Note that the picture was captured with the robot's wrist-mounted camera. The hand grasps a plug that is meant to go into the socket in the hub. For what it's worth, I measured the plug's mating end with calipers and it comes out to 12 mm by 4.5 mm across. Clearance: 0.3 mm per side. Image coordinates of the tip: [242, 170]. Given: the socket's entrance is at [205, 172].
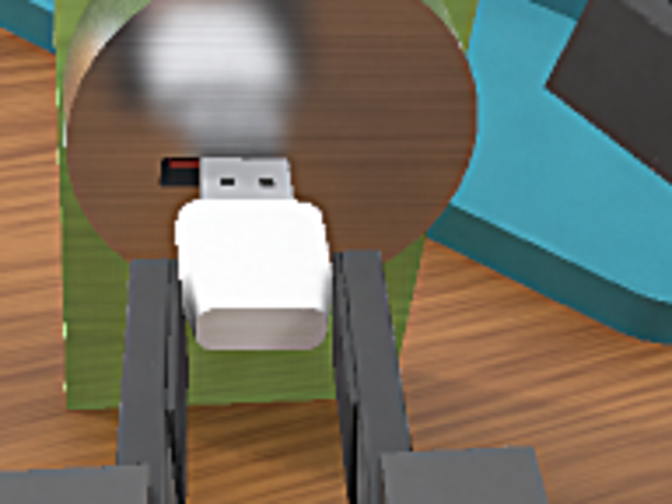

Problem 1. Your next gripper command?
Swing the plug's back end 2.7° right, pivoting on its tip. Shift the plug 5.1 mm left. Then guide it straight in.
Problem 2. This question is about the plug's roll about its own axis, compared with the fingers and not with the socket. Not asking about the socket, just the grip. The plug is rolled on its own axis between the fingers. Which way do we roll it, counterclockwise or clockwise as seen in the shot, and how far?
Counterclockwise, 6.4°
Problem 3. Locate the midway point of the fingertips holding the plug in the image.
[258, 307]
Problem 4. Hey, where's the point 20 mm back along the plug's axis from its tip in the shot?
[254, 264]
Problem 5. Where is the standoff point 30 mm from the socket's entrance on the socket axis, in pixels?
[230, 322]
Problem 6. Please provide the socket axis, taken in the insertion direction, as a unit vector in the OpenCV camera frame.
[-0.16, -0.71, 0.68]
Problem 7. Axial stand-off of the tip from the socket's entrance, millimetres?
1.5 mm
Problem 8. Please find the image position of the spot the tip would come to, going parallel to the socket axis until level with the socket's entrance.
[241, 163]
